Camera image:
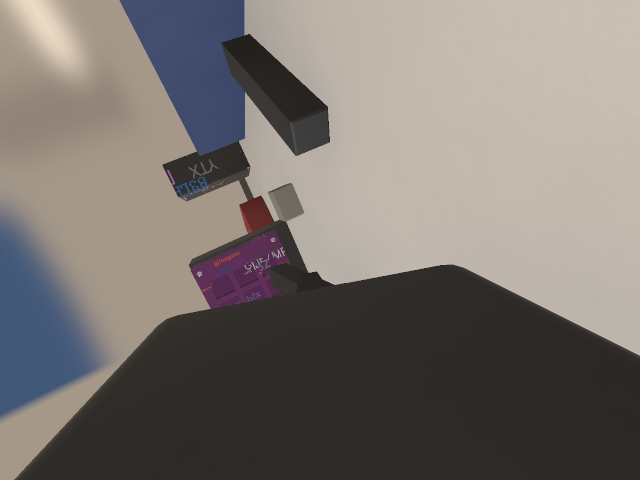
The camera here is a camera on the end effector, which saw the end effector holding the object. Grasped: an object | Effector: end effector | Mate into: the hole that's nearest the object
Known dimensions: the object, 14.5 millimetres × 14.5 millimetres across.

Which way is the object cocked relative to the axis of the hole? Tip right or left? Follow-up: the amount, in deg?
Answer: 11° left

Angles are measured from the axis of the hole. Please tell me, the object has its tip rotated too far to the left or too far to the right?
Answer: Too far to the left.

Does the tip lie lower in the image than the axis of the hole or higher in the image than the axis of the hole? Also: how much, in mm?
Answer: 0.9 mm higher

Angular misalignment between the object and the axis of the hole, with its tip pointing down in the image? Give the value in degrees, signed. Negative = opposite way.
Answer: 1

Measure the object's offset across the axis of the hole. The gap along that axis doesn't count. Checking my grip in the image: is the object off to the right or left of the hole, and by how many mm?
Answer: Right, 2.3 mm

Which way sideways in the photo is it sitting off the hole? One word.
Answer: right

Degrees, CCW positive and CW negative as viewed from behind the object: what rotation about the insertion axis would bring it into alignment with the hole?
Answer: 12°

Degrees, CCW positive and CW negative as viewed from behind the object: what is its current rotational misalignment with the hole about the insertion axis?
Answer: -12°
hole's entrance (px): [268, 264]
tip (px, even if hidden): [278, 273]
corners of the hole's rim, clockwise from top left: [255, 260], [273, 251], [281, 268], [263, 277]
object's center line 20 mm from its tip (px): [288, 279]
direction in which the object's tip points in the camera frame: [-0.44, -0.10, 0.89]

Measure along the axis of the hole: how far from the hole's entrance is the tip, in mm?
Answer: Can't tell exactly when looking along the axis: probably 27 to 57 mm. A side view would settle it.
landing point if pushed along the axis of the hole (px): [270, 263]
